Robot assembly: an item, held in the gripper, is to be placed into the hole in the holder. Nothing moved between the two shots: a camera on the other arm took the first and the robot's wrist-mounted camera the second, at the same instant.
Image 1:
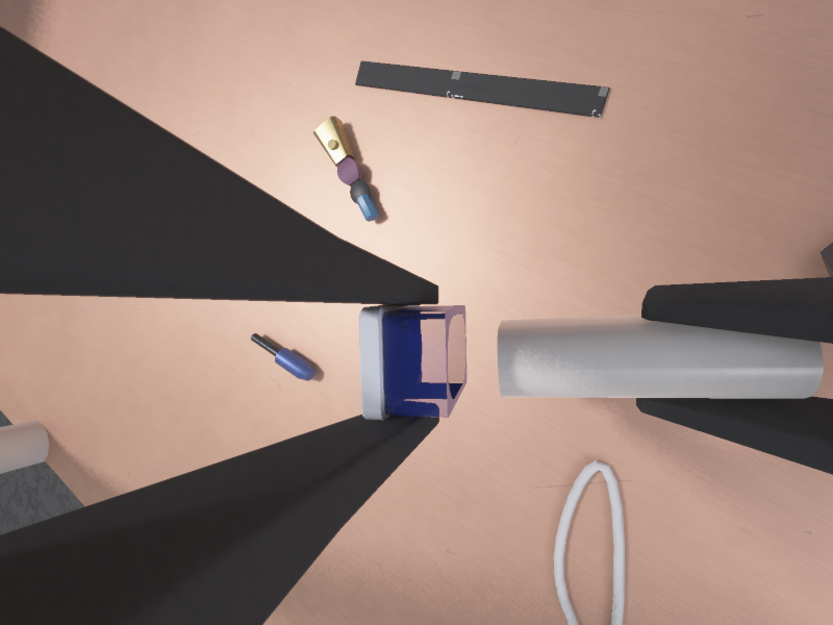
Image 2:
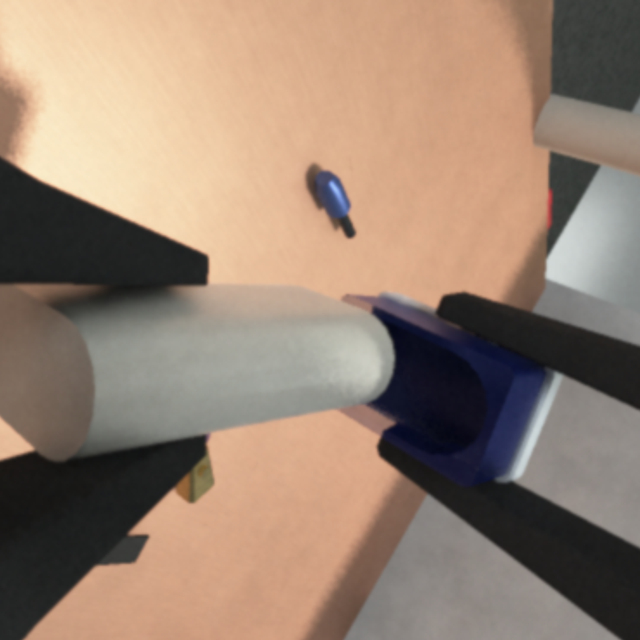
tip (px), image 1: (501, 356)
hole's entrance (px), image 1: (458, 353)
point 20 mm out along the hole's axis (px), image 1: (522, 353)
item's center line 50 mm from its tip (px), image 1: (660, 352)
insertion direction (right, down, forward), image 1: [-0.97, 0.01, 0.23]
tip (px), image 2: (319, 342)
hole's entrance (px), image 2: (401, 383)
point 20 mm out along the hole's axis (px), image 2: (353, 386)
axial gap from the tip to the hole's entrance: 1.31 cm
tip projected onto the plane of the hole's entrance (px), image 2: (350, 341)
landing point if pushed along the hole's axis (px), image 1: (464, 355)
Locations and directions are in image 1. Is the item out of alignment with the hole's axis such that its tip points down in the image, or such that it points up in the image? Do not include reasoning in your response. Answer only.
down
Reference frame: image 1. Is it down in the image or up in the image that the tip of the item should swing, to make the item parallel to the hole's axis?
up
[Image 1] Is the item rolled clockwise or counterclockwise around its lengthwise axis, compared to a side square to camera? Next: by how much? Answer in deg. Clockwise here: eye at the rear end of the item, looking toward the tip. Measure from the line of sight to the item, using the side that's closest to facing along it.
counterclockwise, 12 degrees
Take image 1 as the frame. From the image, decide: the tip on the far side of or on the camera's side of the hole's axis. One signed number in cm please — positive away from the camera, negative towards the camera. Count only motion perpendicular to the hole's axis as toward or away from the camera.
1.68
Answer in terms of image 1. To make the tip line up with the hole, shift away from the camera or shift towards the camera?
towards
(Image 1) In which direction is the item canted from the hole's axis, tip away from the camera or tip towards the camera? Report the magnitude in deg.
away, 2 degrees
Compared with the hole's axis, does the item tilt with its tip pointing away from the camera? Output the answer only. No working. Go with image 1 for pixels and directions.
yes
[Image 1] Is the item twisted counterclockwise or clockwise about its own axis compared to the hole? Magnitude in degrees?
counterclockwise, 4 degrees
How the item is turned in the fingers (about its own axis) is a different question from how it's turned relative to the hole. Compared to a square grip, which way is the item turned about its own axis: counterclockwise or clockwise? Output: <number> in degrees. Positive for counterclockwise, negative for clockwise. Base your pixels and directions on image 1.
-16
